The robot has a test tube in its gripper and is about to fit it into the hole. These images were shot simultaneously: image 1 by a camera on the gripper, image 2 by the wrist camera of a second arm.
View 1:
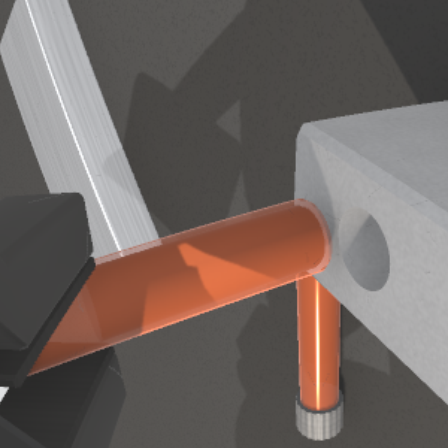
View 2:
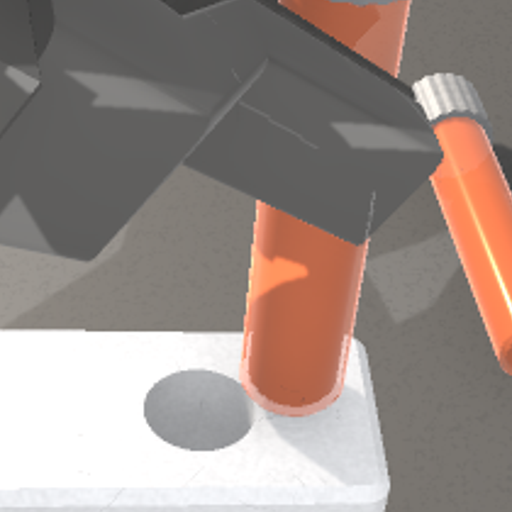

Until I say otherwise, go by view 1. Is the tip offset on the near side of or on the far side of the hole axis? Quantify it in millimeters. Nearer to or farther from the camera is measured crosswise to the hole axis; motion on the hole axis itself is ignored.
Far side, 10.4 mm
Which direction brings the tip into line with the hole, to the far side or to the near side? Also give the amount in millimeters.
Near side, 10.4 mm
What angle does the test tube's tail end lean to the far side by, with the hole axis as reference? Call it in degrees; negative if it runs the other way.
0
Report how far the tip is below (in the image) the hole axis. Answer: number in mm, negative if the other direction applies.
-4.6
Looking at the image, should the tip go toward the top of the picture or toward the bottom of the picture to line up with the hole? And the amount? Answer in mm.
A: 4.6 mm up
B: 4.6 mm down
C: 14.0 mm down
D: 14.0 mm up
B
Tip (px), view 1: (313, 234)
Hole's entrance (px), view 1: (363, 249)
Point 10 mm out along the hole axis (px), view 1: (306, 267)
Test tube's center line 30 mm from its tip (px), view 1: (139, 289)
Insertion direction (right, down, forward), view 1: [0.83, -0.30, 0.47]
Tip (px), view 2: (291, 382)
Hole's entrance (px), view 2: (199, 409)
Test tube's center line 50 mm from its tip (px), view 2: (341, 20)
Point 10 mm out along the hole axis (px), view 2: (205, 349)
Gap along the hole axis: 1.9 mm
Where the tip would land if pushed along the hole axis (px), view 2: (289, 393)
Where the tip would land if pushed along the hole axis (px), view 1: (322, 231)
